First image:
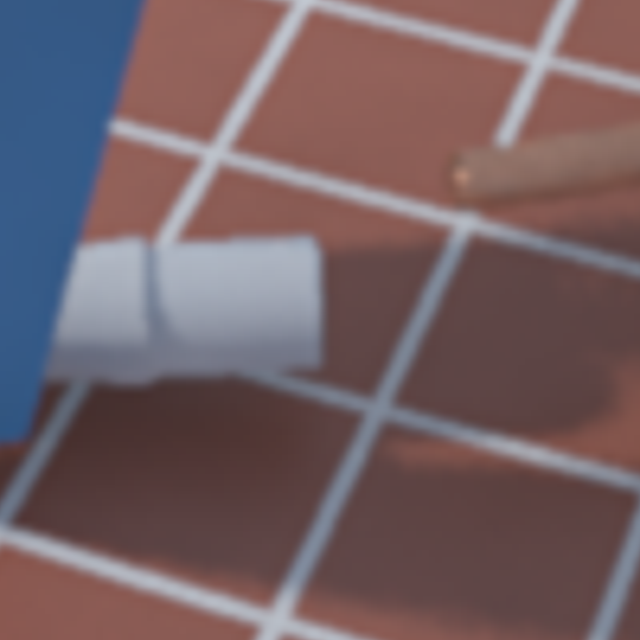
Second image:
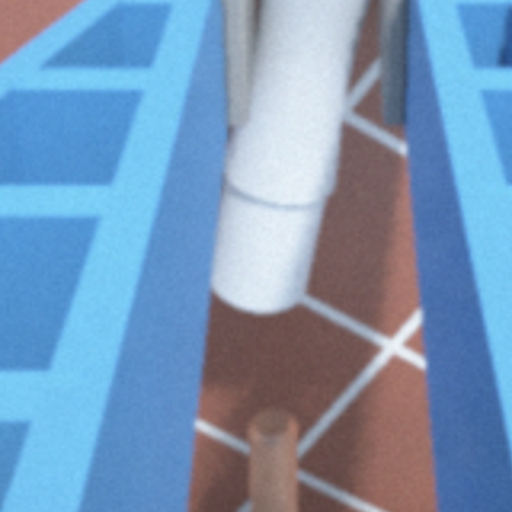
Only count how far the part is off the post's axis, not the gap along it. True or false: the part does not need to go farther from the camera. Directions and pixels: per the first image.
True
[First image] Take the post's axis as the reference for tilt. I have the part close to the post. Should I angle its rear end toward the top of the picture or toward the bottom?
Bottom
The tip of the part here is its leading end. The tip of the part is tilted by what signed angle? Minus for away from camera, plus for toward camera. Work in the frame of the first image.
+10°
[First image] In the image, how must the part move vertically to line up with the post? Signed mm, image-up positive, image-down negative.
+8 mm
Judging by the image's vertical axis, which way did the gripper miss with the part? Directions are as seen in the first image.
Down
